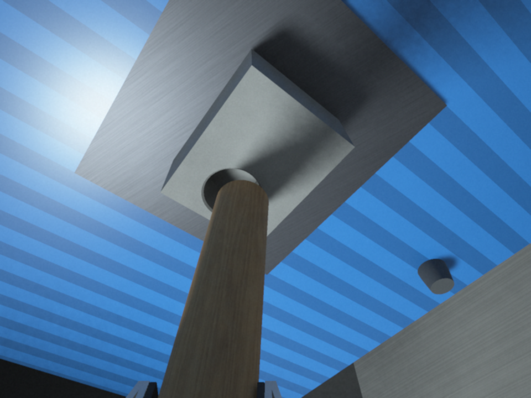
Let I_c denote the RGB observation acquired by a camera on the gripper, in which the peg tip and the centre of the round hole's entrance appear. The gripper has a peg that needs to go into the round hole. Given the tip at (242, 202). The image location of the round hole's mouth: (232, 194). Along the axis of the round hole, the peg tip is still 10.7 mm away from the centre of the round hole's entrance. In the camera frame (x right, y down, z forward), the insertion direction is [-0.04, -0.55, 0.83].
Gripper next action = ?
Swing the peg's back end 4° right, pivoting on its tip. Move the peg 5.9 mm left and 2.1 mm away from the camera. Then guide it straight in.
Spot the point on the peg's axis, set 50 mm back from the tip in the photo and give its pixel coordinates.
(231, 269)
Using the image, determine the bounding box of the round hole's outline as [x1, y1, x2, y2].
[203, 169, 260, 217]
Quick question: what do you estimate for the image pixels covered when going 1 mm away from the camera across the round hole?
1.5
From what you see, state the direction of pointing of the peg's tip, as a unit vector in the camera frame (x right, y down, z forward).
[0.04, -0.54, 0.84]
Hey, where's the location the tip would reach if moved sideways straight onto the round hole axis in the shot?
(231, 205)
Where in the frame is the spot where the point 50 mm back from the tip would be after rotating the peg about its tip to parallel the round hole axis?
(240, 270)
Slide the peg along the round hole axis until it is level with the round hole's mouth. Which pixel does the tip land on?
(242, 192)
